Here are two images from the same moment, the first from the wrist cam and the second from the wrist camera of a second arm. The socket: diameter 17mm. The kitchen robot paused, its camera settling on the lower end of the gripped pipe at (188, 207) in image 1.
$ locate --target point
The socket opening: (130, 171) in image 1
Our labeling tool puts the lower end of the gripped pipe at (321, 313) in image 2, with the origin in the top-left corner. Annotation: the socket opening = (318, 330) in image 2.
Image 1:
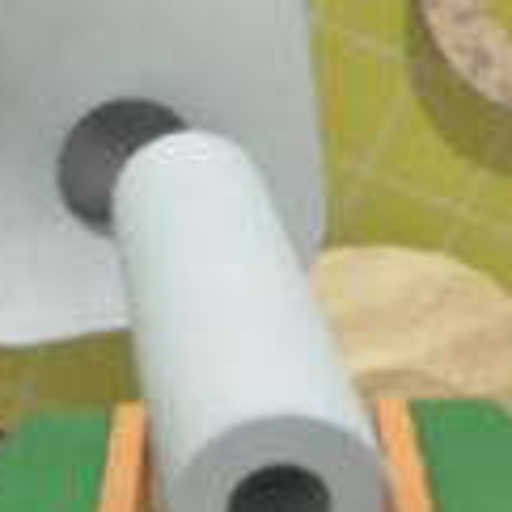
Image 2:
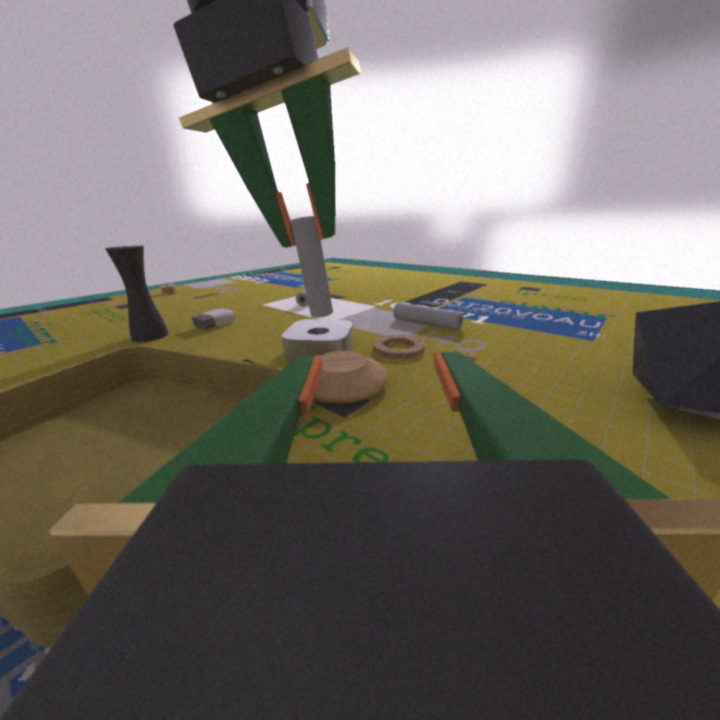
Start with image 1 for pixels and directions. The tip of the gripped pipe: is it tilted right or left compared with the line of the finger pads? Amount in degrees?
7° left

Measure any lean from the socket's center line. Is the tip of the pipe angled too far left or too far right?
Too far right

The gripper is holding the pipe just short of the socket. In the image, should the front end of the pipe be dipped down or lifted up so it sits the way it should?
down

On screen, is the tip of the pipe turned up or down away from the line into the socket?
up

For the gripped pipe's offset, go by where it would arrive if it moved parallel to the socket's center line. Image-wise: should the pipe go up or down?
Up

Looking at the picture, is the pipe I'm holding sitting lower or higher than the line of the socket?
lower
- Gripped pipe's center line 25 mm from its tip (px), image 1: (215, 296)
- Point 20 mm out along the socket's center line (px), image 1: (155, 207)
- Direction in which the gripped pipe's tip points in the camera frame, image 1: [-0.09, -0.44, 0.89]
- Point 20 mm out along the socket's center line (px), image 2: (316, 304)
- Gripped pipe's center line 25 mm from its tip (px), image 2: (315, 279)
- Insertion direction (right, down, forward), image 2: [0.03, 0.92, 0.39]
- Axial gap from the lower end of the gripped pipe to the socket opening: 14.5 mm
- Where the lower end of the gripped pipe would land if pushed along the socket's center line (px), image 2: (323, 331)
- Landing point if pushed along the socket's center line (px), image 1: (168, 181)
